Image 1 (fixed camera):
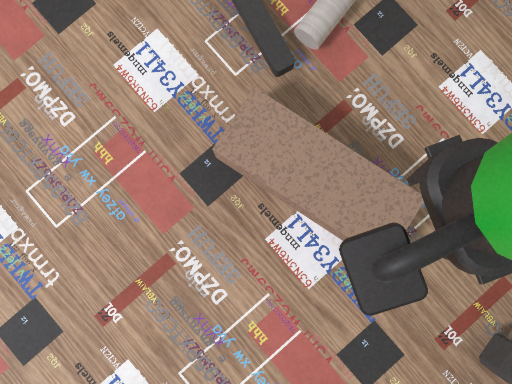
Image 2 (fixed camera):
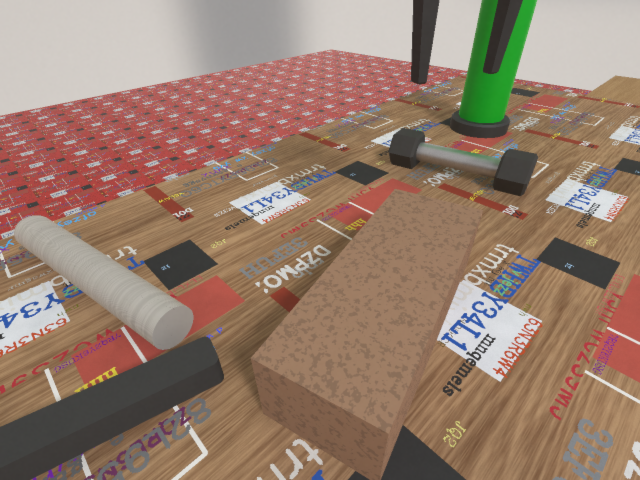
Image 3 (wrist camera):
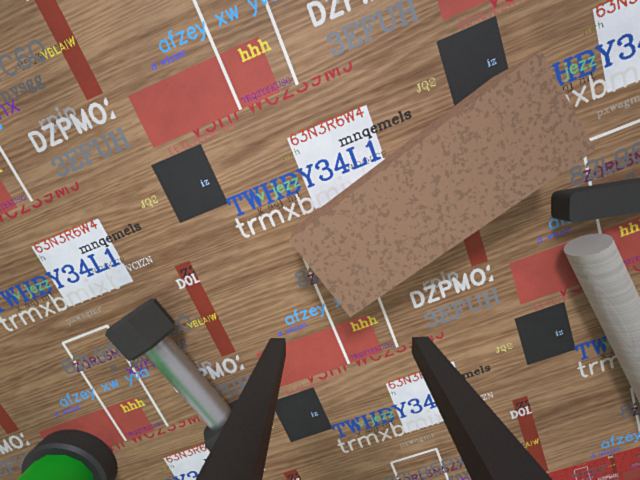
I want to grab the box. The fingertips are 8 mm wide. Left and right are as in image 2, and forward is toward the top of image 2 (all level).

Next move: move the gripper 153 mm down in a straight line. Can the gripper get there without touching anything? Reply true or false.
false
